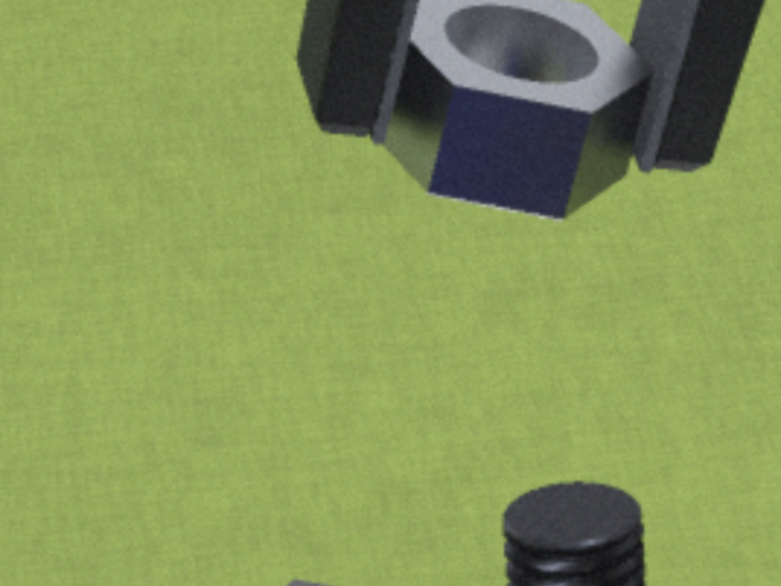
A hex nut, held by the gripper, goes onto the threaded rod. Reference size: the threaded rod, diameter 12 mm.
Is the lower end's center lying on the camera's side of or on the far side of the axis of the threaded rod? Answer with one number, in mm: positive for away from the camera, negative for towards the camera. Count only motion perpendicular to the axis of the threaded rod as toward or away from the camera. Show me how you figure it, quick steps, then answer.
Lower end at [493, 152], threaded rod at [571, 511]
Gap along the axis ≈ 28.0 mm
Pushed straight on, it lands at [513, 459]
Its miss has a component of 55.6 px away from the camera
Scale that way ≈ 5.39 px/mm
Offset = 55.6 / 5.39 = 10.3 mm
Answer: 10.3

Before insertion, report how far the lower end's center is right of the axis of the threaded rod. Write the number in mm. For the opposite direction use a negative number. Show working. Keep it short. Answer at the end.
Lower end at [493, 152], threaded rod at [571, 511]
Gap along the axis ≈ 28.0 mm
Pushed straight on, it lands at [513, 459]
Its miss has a component of 54.6 px left
Scale that way ≈ 12.0 px/mm
Offset = 54.6 / 12.0 = 4.6 mm
Answer: -4.6

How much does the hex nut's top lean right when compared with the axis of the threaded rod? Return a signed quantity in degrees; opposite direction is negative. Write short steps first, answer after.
Lower end at [493, 152]
10 mm back along its center line: [521, 45]
If it were straight, that would be at [486, 37]
The difference has a component of 34.5 px right
At about 12.42 px/mm, that's 34.5 / 12.42 = 2.8 mm
Its top leans asin(2.8 / 10) = 16° that way, so its lower end points left
Answer: 16

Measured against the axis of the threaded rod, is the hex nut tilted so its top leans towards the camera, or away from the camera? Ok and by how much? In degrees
6 deg towards
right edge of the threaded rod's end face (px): [641, 507]
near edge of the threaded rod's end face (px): [574, 543]
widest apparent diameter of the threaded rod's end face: 139 px
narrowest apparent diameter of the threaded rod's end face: 63 px
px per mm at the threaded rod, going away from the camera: 5.5
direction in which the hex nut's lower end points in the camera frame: [-0.25, 0.84, 0.49]
